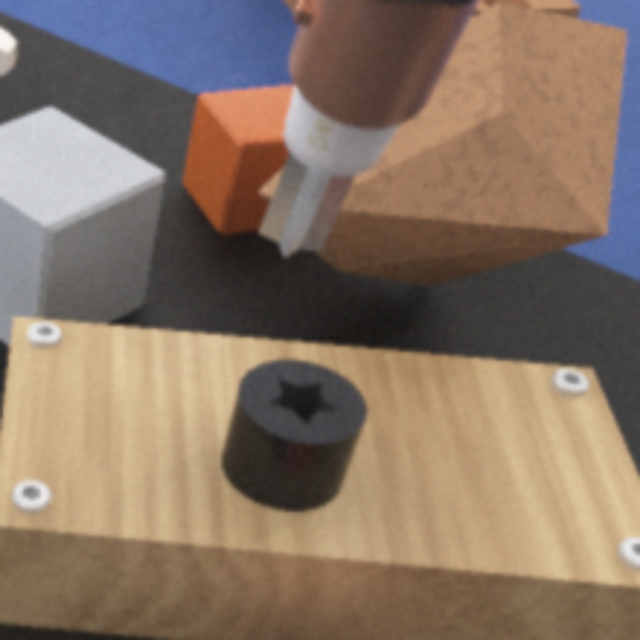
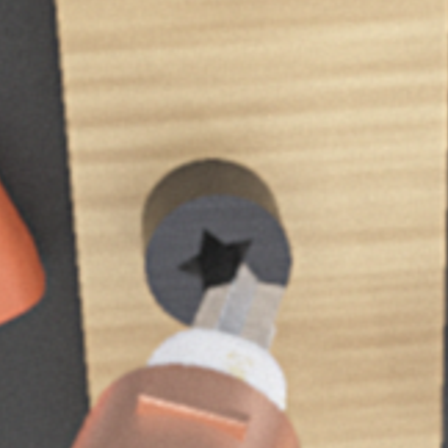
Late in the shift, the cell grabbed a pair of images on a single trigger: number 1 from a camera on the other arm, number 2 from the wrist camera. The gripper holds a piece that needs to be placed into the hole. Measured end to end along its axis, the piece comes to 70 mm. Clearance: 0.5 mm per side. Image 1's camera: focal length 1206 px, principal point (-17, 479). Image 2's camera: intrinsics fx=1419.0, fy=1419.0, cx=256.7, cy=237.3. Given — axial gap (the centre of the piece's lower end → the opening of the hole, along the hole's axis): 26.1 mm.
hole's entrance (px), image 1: (302, 399)
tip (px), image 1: (291, 235)
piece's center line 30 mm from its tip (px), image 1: (370, 48)
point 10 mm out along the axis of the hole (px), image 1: (319, 344)
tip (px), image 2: (248, 299)
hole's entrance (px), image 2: (218, 264)
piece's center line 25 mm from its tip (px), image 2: (200, 428)
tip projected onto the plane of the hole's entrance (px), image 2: (227, 208)
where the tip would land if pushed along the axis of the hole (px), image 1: (250, 389)
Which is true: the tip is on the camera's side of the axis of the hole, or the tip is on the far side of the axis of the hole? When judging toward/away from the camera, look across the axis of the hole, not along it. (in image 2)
camera's side
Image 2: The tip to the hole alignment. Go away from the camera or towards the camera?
away
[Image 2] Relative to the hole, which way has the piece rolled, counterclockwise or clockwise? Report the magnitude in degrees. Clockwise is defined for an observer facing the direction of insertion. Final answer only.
clockwise, 13.2 degrees
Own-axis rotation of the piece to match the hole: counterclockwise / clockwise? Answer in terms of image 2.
counterclockwise
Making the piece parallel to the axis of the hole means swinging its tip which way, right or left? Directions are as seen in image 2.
left
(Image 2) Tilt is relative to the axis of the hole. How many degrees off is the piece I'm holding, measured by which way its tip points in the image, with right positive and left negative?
15.7°
